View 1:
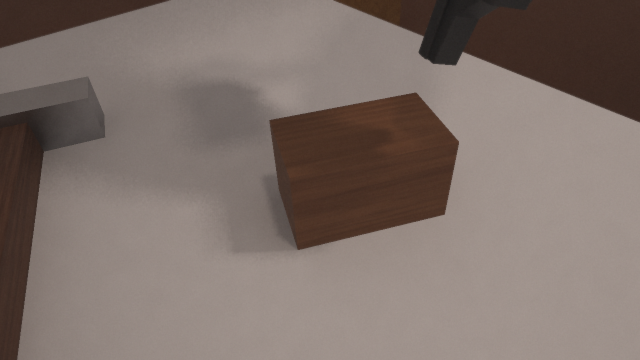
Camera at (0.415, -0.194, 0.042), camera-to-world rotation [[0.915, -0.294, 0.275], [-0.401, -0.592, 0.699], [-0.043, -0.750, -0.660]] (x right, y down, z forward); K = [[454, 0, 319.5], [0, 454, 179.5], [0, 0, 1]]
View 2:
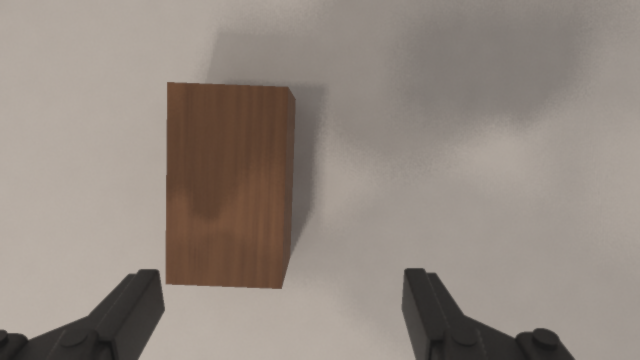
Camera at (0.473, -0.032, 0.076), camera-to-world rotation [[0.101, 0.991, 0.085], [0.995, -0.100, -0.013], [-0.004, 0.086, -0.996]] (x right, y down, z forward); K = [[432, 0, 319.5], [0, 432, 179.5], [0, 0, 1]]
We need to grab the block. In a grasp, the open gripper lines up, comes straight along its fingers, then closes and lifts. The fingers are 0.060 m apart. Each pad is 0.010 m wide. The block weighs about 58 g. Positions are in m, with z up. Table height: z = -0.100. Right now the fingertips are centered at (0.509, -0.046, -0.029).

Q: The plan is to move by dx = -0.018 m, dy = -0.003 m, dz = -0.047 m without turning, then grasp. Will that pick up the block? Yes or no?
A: No

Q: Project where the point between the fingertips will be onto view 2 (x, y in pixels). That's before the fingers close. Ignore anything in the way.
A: (281, 197)

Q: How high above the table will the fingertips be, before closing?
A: 0.023 m
